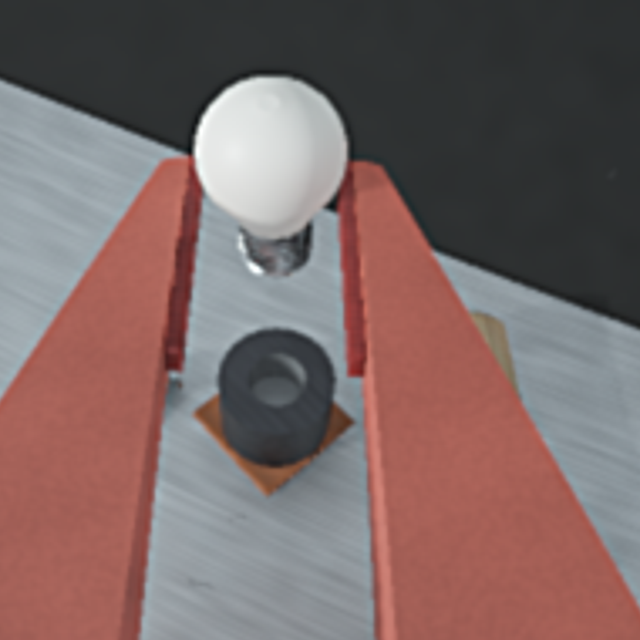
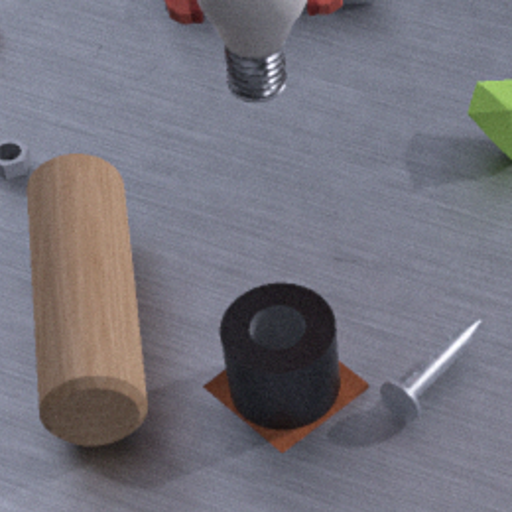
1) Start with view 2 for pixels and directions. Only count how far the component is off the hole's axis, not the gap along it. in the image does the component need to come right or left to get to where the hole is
left
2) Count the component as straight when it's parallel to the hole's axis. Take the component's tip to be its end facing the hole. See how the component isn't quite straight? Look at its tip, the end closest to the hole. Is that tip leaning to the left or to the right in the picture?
Left
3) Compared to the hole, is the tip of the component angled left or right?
Left.
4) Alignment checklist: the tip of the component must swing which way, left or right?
right
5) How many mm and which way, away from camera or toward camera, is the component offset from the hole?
7.7 mm away from the camera.
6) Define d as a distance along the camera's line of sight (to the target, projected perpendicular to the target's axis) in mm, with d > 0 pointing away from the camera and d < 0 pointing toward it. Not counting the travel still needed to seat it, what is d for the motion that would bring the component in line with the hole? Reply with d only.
-7.7
